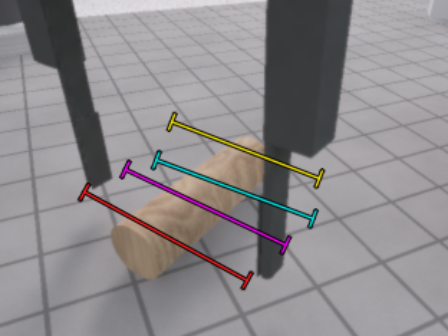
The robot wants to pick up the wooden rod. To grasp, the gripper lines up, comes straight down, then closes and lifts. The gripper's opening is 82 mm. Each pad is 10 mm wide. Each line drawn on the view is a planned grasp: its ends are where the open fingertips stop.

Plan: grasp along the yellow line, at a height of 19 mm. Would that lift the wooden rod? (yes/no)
no
